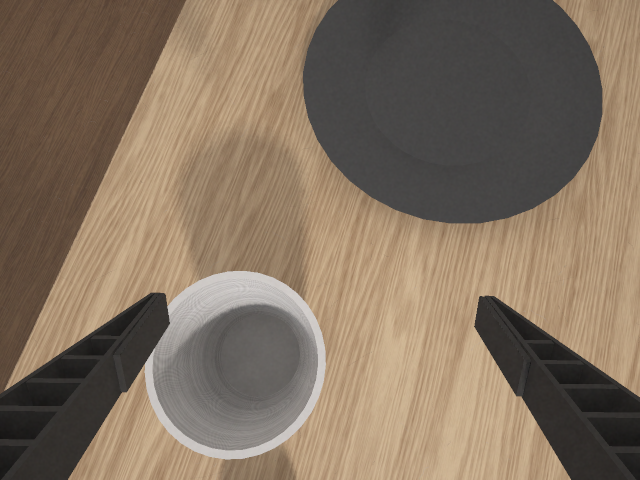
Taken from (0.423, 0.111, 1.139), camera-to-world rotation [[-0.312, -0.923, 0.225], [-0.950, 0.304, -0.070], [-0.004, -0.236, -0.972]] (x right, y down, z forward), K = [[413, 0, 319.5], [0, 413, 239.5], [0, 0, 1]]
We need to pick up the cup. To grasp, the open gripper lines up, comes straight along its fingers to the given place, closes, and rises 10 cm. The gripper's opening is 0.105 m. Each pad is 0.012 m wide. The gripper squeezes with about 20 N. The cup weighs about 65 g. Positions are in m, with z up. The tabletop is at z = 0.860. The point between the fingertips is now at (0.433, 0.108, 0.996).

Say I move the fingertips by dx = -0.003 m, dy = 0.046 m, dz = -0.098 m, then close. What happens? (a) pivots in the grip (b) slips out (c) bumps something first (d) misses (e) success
e

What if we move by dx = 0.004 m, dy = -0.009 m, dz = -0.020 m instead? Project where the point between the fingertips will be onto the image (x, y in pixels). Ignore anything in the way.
(340, 295)

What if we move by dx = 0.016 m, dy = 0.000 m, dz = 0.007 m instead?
(306, 261)

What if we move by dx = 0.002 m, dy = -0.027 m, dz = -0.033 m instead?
(380, 290)

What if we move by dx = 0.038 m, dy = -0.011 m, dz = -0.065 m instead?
(319, 241)

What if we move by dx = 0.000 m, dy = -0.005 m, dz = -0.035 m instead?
(333, 311)

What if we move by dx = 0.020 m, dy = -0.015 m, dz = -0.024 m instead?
(340, 256)

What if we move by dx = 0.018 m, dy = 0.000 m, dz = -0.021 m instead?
(308, 271)
